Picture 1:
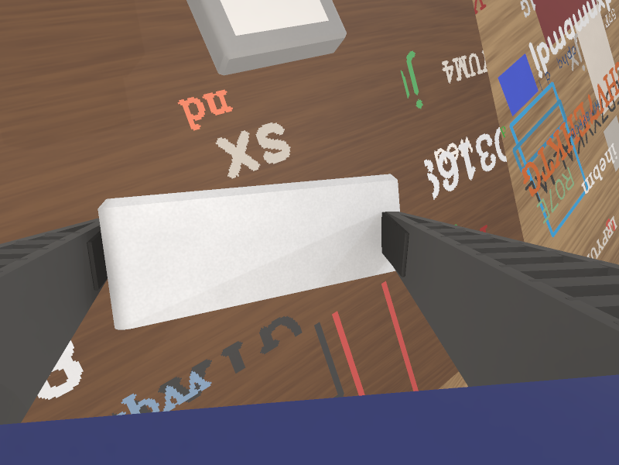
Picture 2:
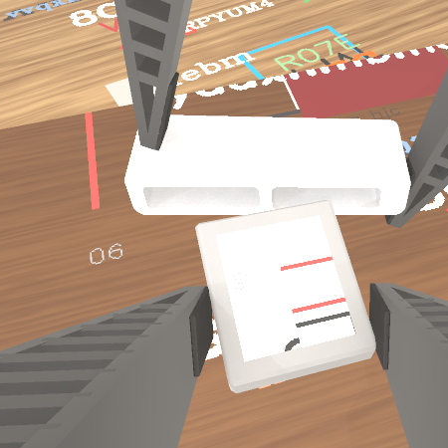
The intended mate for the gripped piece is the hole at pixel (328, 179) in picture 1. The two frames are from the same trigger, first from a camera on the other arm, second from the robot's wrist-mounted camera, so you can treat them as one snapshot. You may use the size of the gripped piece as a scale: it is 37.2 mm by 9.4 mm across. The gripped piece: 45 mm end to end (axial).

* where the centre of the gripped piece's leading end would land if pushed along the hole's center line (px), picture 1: (298, 181)
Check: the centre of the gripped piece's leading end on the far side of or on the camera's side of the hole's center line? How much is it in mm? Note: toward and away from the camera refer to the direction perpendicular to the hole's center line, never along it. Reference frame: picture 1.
camera's side, 31.5 mm
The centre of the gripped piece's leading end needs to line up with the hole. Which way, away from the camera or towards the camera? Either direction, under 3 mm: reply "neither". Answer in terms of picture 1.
away
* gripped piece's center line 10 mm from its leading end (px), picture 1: (271, 22)
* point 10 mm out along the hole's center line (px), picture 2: (200, 219)
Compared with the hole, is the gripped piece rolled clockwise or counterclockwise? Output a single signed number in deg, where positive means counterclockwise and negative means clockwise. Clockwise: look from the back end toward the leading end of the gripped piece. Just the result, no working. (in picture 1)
0
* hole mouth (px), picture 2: (203, 198)
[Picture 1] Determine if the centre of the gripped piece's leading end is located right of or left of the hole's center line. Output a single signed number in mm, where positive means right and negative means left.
-9.2
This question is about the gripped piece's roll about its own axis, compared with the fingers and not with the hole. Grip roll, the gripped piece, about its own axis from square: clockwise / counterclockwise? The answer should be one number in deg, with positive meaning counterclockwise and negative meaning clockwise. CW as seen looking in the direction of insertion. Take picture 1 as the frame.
-2
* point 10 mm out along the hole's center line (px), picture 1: (325, 150)
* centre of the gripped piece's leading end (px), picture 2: (264, 218)
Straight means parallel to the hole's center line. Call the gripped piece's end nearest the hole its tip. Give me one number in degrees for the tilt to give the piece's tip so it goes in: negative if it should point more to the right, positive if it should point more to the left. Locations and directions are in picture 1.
+18°
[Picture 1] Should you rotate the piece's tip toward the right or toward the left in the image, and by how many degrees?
Toward the left, 18°
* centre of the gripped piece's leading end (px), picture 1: (286, 55)
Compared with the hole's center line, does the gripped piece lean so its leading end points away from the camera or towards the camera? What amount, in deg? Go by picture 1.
towards, 7°
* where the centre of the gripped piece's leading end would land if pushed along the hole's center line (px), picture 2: (266, 142)
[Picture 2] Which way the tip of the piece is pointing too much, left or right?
It points too much to the left.
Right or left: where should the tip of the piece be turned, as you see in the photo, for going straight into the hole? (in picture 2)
right
